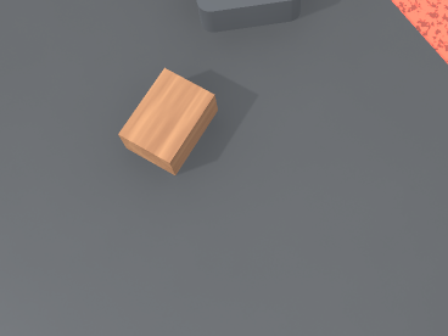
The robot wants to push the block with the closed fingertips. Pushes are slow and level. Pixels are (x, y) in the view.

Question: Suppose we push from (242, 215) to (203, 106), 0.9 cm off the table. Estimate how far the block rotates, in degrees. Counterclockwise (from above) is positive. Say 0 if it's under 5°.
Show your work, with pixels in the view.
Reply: In the view, it goes mostly up.
The center of mass is at (170, 121).
The push's line passes right of the center of mass.
Pushing up, right of the center of mass, turns it counterclockwise.
Answer: 30
